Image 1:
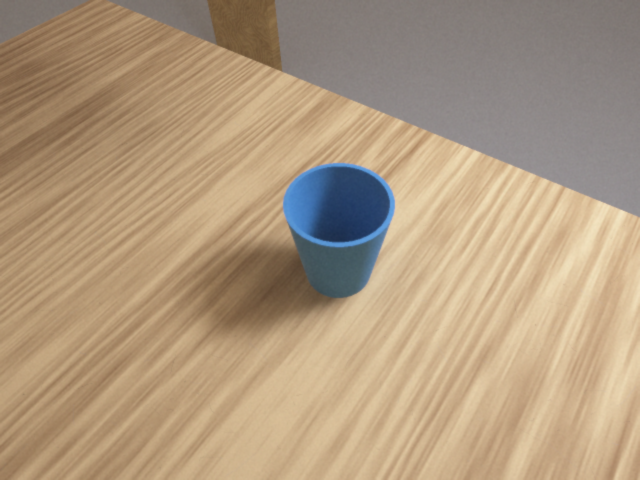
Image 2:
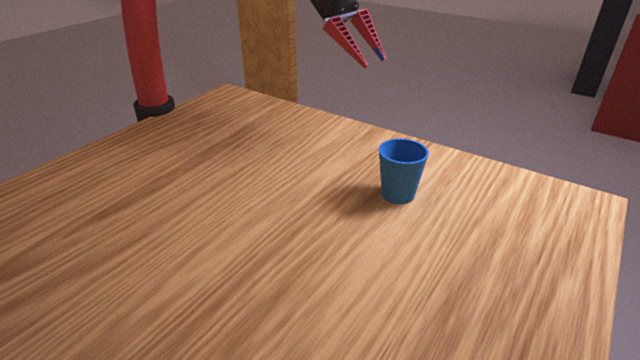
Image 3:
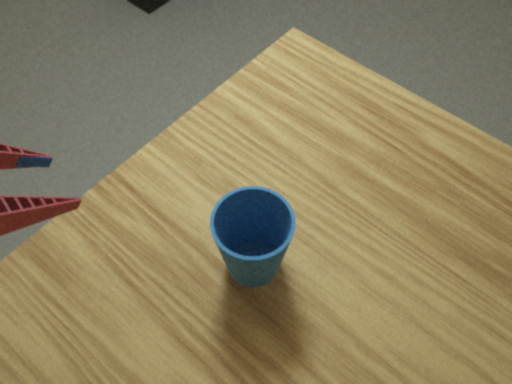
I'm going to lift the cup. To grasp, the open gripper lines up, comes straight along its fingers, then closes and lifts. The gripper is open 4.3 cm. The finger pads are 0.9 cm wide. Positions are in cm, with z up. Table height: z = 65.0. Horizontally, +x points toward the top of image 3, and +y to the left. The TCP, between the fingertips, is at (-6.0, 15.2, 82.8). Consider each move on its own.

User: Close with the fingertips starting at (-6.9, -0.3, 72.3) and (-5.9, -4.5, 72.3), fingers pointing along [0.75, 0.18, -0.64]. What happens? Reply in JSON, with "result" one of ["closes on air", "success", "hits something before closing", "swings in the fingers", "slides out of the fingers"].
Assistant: {"result": "hits something before closing"}

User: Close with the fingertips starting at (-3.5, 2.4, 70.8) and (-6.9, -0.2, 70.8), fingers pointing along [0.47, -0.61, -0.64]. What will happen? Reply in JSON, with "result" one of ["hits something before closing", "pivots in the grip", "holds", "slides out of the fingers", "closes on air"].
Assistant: {"result": "hits something before closing"}

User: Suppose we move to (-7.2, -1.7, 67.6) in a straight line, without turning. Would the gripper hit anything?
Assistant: Yes.
